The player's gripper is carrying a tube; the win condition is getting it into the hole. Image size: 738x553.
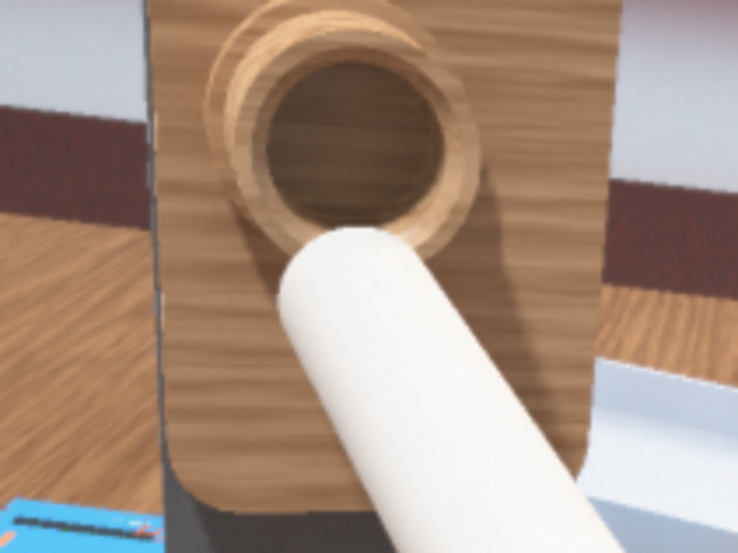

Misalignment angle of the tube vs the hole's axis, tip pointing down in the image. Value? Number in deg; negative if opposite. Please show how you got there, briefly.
Tip at (355, 300)
50 mm back along its center line: (480, 508)
If it were straight, that would be at (424, 443)
The difference has a component of 74.5 px down in the image
At about 9.79 px/mm, that's 74.5 / 9.79 = 7.6 mm
Its rear end leans asin(7.6 / 50) = 9° that way, so its tip points up in the image
Final answer: -9
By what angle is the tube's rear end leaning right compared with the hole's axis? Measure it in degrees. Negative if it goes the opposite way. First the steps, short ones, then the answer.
Tip at (355, 300)
50 mm back along its center line: (480, 508)
If it were straight, that would be at (424, 443)
The difference has a component of 51.5 px right
At about 10.48 px/mm, that's 51.5 / 10.48 = 4.9 mm
Its rear end leans asin(4.9 / 50) = 6° that way, so its tip points left
Final answer: +6
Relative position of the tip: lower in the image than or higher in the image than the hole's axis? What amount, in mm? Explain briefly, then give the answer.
Tip at (355, 300), hole at (359, 157)
Gap along the axis ≈ 5.2 mm
Pushed straight in, it lands at (350, 288)
Its miss has a component of 129.7 px down in the image
Scale that way ≈ 8.46 px/mm
Offset = 129.7 / 8.46 = 15.3 mm
Final answer: lower, 15.3 mm
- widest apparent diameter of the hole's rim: 185 px
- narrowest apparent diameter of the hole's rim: 177 px
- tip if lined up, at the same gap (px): (365, 166)
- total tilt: 10 deg
